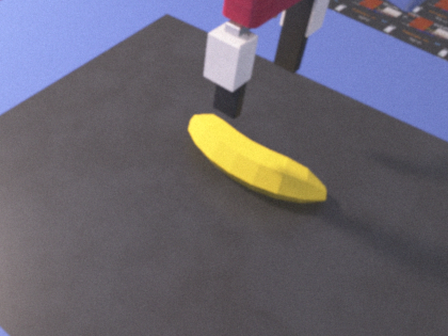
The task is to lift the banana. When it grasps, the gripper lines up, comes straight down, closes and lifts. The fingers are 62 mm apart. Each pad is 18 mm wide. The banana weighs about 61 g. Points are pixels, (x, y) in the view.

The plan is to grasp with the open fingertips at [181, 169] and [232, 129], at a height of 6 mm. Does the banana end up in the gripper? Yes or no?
Yes
